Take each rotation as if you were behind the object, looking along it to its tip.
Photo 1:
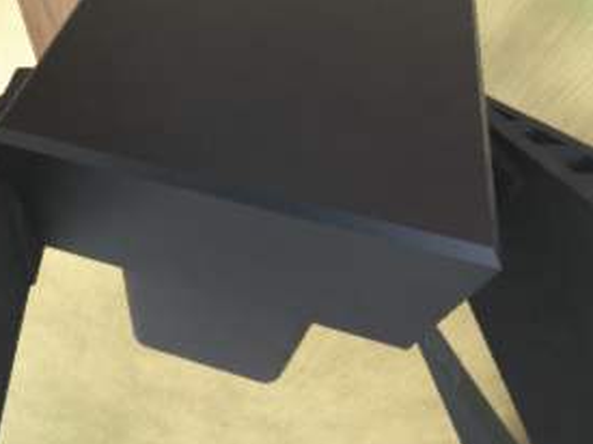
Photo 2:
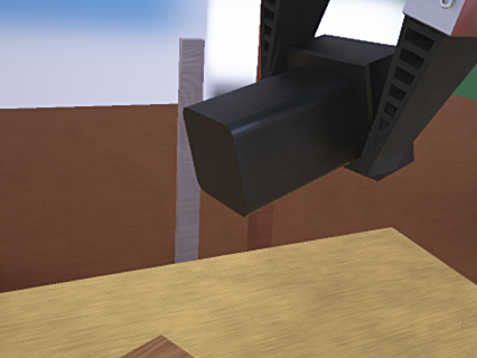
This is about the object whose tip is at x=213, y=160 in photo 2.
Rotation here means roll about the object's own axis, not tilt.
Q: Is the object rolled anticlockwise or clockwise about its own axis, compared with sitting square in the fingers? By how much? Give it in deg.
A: clockwise, 17°

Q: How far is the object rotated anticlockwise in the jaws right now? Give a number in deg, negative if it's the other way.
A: -17
